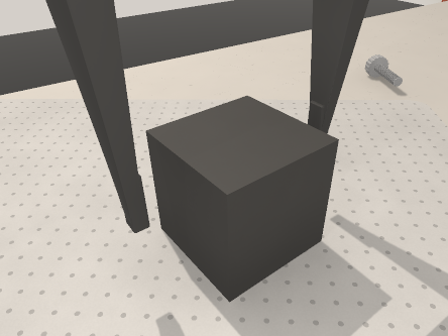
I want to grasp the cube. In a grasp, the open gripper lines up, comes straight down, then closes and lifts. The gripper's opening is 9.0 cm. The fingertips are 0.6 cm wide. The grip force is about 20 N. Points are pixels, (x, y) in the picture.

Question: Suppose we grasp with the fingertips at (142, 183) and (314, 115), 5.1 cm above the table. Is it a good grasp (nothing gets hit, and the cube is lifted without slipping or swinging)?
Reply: Yes
